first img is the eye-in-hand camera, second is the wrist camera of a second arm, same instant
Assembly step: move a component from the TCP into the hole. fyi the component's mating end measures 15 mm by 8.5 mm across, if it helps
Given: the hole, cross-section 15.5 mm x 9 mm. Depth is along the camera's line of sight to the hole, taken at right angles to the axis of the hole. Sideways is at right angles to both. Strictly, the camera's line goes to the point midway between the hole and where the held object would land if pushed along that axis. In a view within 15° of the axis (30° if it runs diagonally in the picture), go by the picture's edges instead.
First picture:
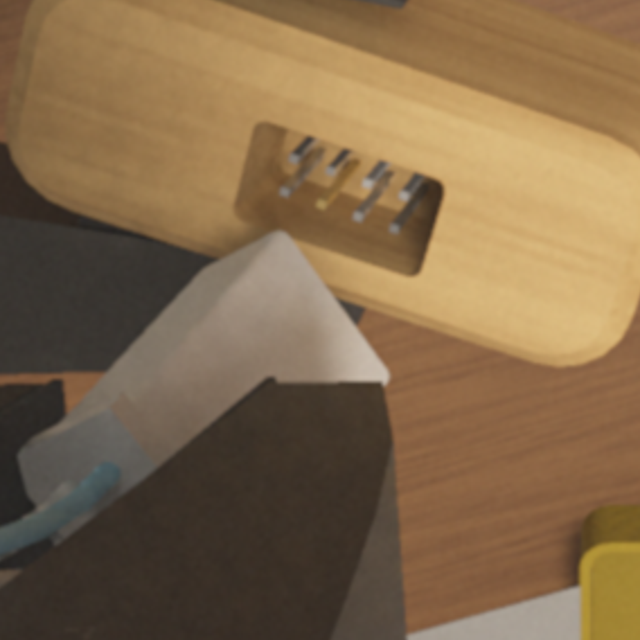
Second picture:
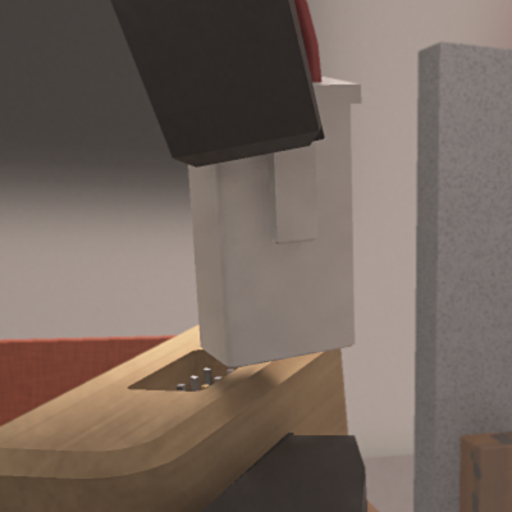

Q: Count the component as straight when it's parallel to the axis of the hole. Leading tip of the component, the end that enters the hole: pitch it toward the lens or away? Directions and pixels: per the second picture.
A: Toward the lens
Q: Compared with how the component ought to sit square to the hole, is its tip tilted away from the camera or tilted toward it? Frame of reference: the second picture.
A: Away from the camera
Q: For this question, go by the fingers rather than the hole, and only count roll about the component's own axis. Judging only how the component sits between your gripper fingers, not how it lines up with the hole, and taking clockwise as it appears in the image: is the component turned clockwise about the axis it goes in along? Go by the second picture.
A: No
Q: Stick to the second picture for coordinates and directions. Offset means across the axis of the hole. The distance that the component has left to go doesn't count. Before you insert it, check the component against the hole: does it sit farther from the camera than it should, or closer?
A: Closer
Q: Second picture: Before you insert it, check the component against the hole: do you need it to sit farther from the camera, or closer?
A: Farther
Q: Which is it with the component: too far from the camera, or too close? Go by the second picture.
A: Too close to the camera, 4.7 mm.
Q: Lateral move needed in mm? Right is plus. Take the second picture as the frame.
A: -8.9 mm
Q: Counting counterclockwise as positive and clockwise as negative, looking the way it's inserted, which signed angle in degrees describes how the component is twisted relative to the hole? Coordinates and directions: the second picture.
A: -41.2°
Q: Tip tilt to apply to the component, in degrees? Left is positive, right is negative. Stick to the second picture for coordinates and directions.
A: -3.0°
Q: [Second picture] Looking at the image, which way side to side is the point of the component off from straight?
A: Left
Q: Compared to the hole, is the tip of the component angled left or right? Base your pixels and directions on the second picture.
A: Left.
